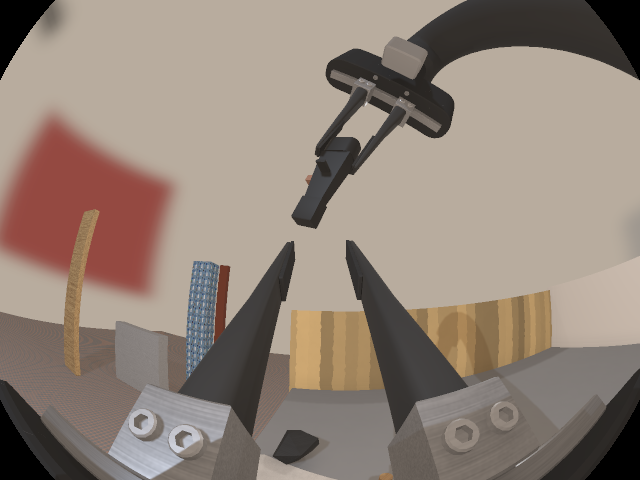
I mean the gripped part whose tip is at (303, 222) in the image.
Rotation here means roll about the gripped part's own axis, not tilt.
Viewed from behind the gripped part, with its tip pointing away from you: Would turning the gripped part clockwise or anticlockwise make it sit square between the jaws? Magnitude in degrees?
30° anticlockwise
